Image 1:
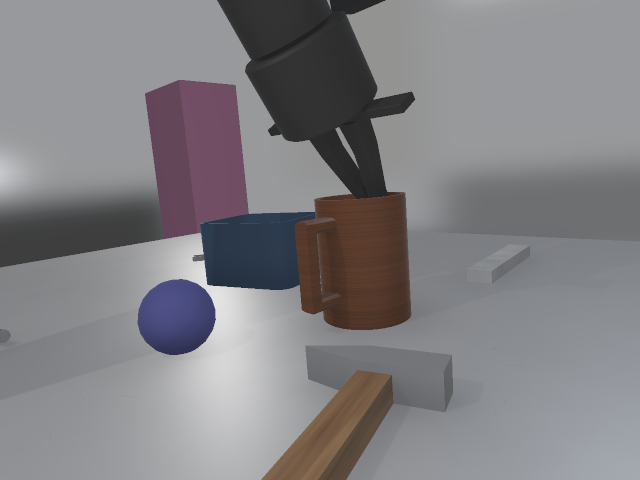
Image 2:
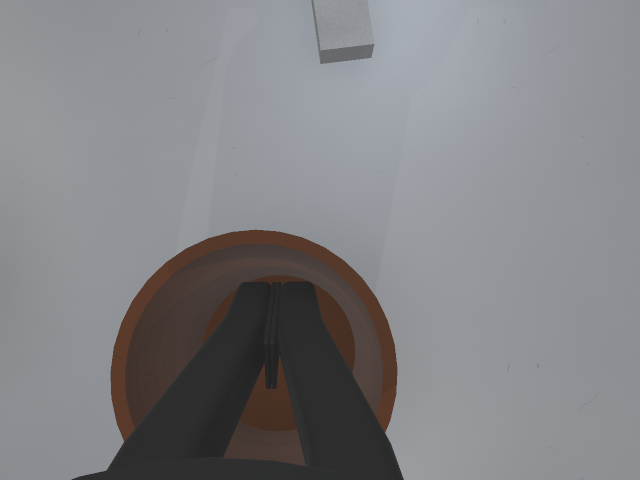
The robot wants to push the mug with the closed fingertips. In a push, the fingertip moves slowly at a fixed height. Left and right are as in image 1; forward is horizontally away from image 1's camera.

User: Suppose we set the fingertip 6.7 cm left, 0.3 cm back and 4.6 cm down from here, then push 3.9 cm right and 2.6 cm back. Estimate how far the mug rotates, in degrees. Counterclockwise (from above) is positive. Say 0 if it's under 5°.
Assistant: 36
